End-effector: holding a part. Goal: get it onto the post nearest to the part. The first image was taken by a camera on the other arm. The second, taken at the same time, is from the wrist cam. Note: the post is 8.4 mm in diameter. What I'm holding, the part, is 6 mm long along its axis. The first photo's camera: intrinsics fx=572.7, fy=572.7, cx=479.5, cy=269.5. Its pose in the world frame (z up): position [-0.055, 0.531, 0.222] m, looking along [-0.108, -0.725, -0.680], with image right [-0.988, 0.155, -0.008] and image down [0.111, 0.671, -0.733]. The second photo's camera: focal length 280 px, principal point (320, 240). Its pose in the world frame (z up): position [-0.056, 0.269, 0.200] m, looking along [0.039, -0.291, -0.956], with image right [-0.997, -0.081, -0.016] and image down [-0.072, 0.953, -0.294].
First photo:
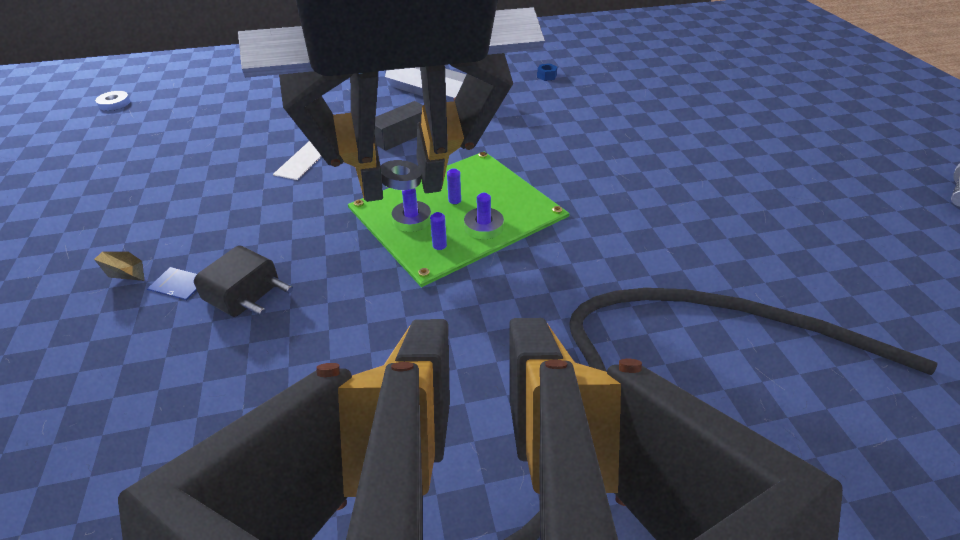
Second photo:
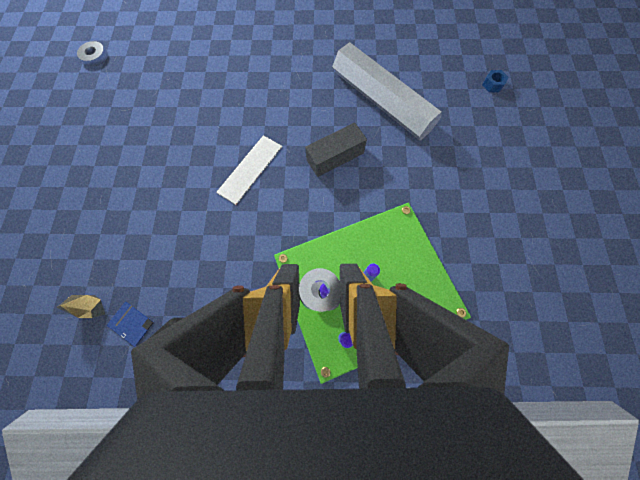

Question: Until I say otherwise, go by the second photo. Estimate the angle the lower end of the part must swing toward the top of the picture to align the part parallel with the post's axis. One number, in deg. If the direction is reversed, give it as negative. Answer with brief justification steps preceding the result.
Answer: Lower end at (318, 291)
10 mm back along its center line: (321, 288)
If it were straight, that would be at (318, 288)
The difference has a component of 0.8 px toward the top of the picture
At about 1.85 px/mm, that's 0.8 / 1.85 = 0.4 mm
Its top leans asin(0.4 / 10) = 2° that way, so its lower end points toward the bottom of the picture
Answer: 2
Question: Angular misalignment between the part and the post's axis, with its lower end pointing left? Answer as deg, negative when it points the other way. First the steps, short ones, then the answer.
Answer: Lower end at (318, 291)
10 mm back along its center line: (321, 288)
If it were straight, that would be at (318, 288)
The difference has a component of 3.0 px right
At about 1.84 px/mm, that's 3.0 / 1.84 = 1.6 mm
Its top leans asin(1.6 / 10) = 9° that way, so its lower end points left
Answer: 9
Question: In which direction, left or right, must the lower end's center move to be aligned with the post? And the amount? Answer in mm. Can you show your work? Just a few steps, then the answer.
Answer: Lower end at (318, 291), post at (326, 289)
Gap along the axis ≈ 8.3 mm
Pushed straight on, it lands at (319, 292)
Its miss has a component of 7.3 px left
Scale that way ≈ 1.65 px/mm
Offset = 7.3 / 1.65 = 4.4 mm
Answer: 4.4 mm right
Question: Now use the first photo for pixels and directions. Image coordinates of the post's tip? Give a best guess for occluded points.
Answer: (408, 188)
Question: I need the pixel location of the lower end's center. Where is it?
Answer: (400, 179)
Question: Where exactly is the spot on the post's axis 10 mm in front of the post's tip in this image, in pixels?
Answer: (406, 173)
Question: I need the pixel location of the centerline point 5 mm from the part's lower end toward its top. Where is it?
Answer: (400, 172)
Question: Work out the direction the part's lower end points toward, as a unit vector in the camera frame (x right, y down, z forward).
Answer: [-0.14, 0.78, 0.61]
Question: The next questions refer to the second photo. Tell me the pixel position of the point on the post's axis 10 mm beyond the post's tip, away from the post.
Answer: (326, 286)
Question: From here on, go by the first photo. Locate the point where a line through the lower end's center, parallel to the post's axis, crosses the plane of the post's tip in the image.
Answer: (401, 191)
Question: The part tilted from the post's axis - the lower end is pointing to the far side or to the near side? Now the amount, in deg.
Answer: 3° to the near side
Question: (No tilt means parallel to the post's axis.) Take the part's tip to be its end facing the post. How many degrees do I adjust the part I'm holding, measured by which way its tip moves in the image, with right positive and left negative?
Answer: 9°
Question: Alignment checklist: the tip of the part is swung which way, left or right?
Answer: left
